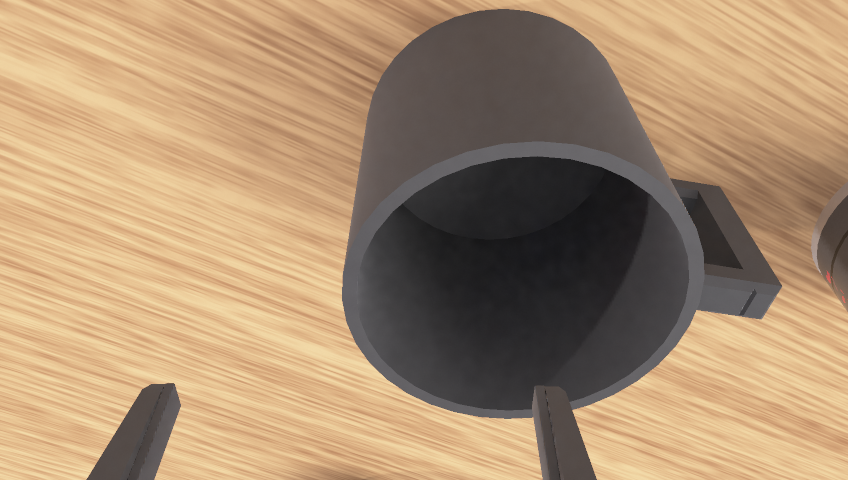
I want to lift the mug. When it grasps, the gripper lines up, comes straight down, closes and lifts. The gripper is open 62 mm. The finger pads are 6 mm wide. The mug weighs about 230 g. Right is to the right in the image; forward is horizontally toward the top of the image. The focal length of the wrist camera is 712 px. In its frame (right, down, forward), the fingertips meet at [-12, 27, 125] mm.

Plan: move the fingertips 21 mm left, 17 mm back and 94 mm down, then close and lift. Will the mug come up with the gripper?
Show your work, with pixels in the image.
Open fingertips: [208, 191] and [418, 192]
Their height above the table: 36 mm
Way in: clear.
The fingers overlap it by 48 mm from their tips.
Width at the pads: 2 mm
Once gripped, the pads press on it head-on.
Weight: about 230 g
Center of mass: [522, 195], 47 mm horizontally from the middle of where it's gripped
The pads can hold that.
Answer: Yes.
